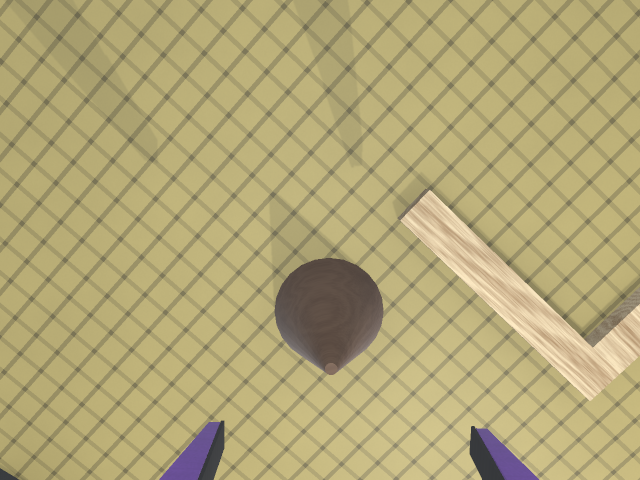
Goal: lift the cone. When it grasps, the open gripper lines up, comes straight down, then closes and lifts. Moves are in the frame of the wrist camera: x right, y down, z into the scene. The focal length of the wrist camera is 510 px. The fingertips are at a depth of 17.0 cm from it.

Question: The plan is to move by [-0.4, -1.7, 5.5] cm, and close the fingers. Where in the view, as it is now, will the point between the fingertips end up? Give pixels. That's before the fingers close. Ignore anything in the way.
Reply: [330, 349]

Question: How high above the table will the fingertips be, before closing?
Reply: 5.7 cm

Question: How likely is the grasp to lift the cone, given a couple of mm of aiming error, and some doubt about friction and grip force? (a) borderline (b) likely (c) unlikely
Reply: b
